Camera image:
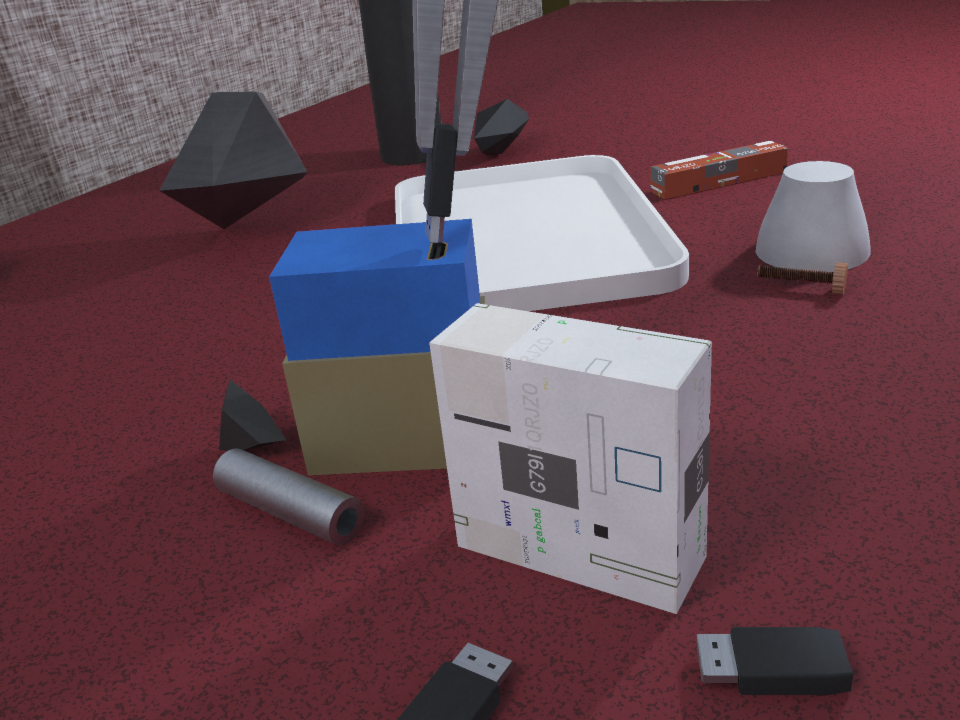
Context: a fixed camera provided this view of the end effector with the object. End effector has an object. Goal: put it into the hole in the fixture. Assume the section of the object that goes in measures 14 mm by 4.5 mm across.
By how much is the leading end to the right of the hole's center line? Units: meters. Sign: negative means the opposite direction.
-0.0007
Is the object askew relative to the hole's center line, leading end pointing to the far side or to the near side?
Near side
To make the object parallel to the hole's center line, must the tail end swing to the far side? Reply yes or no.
No
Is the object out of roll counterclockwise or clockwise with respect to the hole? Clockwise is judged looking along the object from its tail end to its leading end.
Counterclockwise
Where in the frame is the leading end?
[434, 238]
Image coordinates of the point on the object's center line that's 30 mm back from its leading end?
[441, 146]
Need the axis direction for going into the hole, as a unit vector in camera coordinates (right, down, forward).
[0.10, 0.87, 0.48]
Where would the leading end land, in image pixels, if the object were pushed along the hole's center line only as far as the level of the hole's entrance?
[435, 249]
